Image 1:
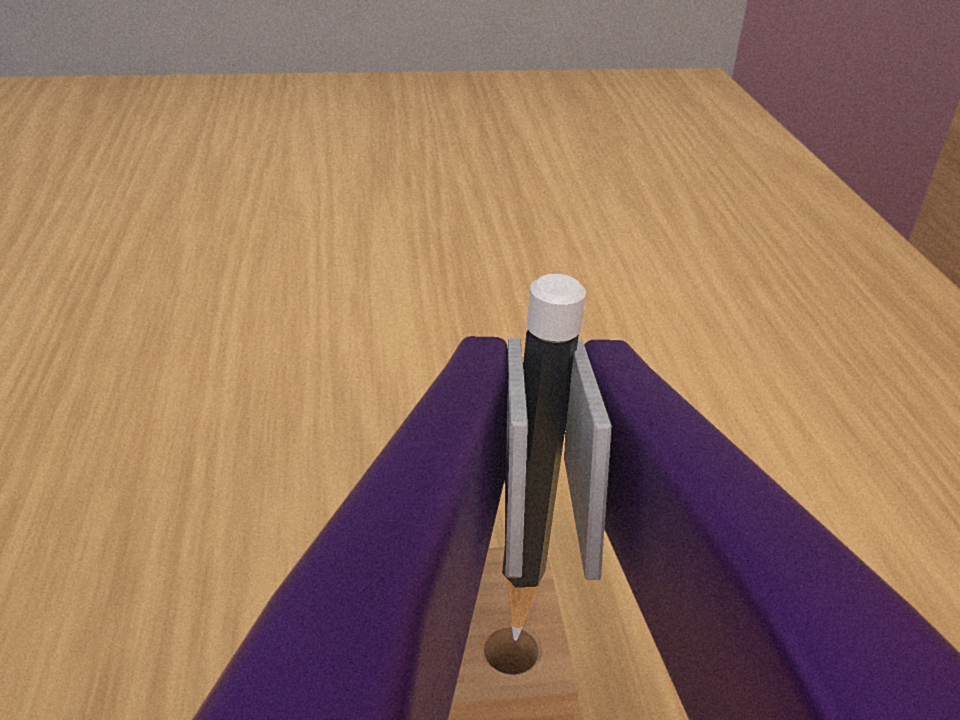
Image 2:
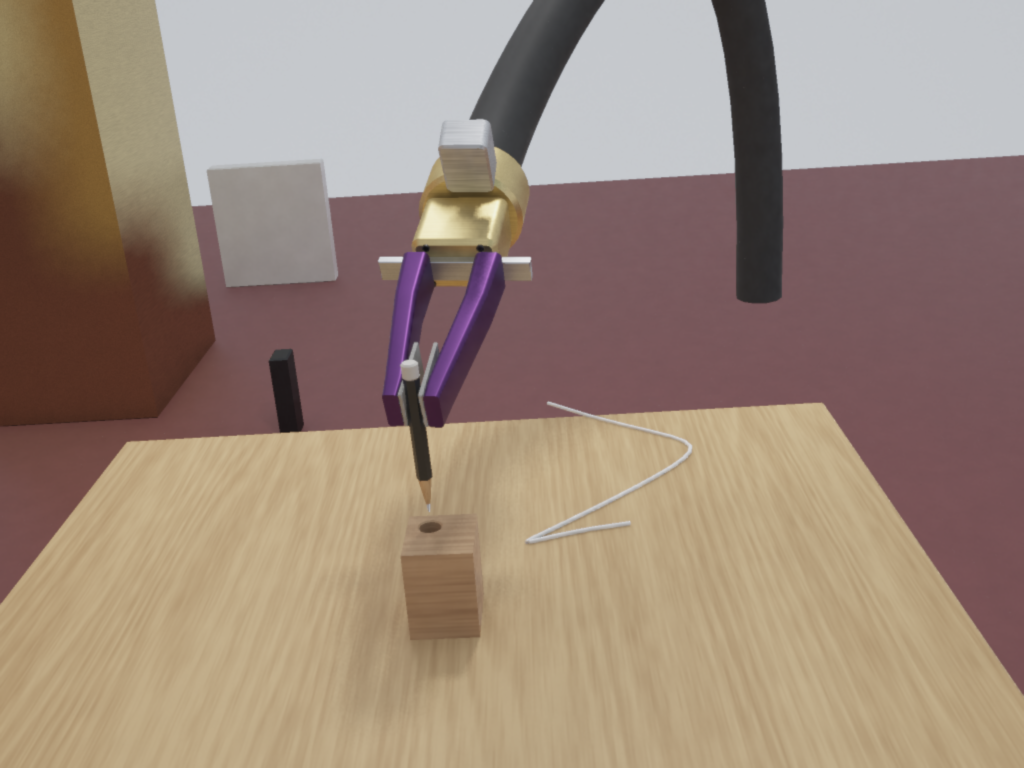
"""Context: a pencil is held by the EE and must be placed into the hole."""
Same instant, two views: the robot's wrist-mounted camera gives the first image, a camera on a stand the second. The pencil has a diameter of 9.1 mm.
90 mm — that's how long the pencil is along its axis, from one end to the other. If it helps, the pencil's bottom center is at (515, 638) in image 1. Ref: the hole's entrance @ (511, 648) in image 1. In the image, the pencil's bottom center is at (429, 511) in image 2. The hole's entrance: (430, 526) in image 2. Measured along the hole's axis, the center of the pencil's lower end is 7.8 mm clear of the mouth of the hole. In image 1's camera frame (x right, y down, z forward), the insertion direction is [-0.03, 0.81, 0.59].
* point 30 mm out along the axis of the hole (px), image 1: (518, 560)
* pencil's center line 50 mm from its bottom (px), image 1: (536, 470)
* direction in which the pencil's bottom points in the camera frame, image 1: [-0.05, 0.82, 0.57]
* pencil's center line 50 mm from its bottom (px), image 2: (418, 431)
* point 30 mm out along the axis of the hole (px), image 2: (425, 478)
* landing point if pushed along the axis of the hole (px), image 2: (430, 523)
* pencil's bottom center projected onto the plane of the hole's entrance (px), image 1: (513, 659)

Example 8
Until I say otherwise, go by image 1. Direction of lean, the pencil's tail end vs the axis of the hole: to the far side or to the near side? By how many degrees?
far side, 1 degree

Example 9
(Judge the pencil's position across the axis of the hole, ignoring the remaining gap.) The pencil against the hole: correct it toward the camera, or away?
away

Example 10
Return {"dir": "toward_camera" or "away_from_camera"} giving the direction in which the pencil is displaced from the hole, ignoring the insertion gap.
{"dir": "toward_camera"}

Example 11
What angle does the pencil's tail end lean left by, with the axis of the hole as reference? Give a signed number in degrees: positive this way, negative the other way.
-1
